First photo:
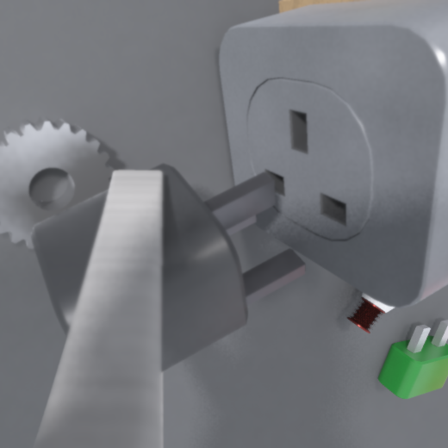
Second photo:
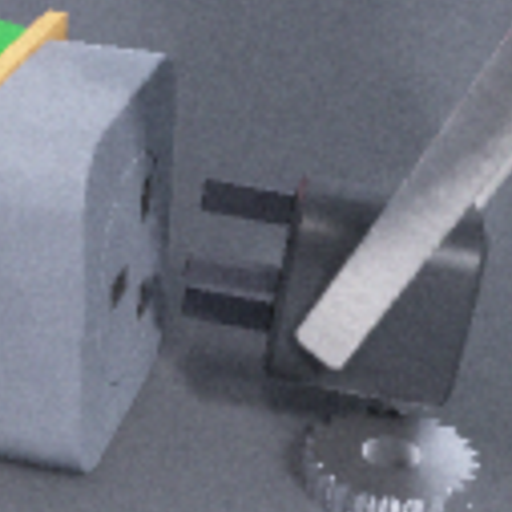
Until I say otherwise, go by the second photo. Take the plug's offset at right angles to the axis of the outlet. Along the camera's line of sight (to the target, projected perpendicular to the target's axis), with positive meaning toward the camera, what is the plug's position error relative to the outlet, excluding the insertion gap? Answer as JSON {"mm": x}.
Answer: {"mm": -8.7}
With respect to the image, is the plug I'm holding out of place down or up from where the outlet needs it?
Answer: up
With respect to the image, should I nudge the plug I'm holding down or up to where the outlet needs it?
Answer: down
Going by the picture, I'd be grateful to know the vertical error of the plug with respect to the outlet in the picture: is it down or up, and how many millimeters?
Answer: Up, 4.6 mm
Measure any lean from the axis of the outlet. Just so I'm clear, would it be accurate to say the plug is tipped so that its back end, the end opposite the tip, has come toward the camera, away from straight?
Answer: No
